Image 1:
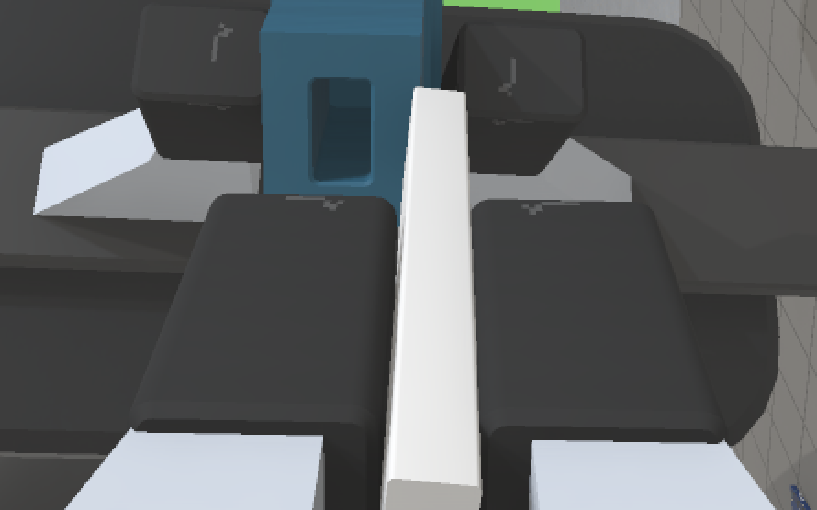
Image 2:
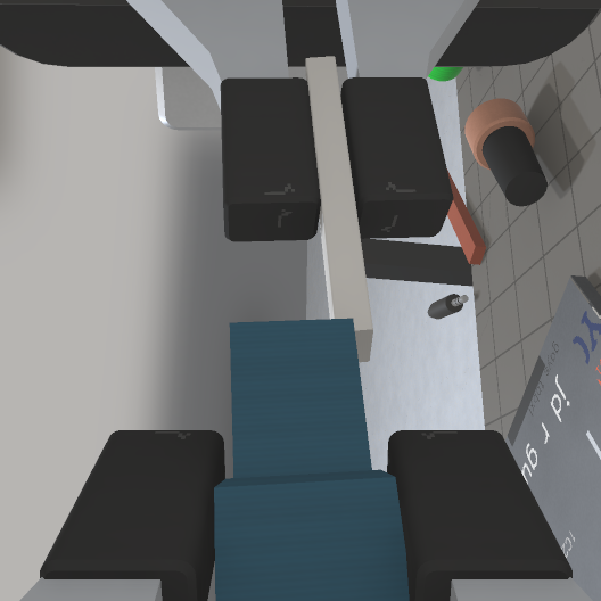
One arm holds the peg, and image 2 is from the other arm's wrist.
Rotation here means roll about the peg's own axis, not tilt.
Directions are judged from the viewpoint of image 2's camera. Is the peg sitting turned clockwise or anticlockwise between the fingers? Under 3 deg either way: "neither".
anticlockwise
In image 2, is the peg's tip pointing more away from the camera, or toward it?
toward
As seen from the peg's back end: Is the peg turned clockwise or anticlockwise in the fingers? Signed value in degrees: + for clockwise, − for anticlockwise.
5.3
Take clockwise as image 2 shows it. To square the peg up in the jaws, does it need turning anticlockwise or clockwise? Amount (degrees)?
5.3 deg clockwise
